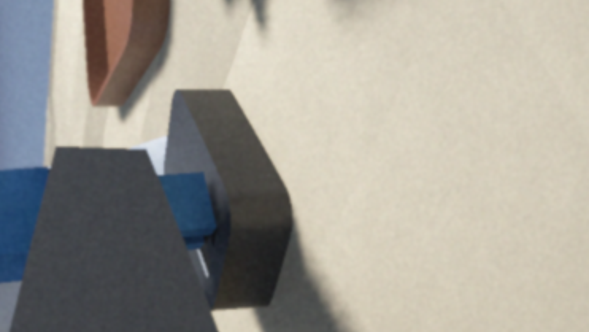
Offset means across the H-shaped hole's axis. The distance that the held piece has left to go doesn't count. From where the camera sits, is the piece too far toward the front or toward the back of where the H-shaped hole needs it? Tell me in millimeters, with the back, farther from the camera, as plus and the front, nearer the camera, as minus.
-3.9 mm
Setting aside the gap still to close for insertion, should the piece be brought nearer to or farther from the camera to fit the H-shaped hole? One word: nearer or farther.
farther
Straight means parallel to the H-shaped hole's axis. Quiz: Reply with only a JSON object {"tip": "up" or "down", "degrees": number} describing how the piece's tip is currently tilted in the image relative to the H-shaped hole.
{"tip": "up", "degrees": 2.6}
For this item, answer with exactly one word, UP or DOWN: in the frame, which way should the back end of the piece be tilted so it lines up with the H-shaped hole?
UP
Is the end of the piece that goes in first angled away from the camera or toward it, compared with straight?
away
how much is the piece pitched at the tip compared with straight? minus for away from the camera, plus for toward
-3.2°
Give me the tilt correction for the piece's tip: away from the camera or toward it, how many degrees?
Toward the camera, 3.2°
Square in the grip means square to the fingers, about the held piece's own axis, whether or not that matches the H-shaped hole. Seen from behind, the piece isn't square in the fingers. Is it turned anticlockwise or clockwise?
clockwise
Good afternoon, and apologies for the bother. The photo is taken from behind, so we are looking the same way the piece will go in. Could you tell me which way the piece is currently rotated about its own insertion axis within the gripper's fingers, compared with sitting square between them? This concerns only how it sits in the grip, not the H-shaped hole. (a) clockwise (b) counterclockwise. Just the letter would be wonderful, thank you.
a
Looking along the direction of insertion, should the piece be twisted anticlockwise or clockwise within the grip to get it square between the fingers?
anticlockwise
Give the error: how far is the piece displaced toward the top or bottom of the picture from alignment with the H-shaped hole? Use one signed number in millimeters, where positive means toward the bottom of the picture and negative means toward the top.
-4.9 mm
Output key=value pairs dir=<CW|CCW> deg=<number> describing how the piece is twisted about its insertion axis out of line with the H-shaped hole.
dir=CW deg=28.7
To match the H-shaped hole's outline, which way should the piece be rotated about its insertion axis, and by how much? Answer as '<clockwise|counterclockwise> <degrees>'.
counterclockwise 28.7
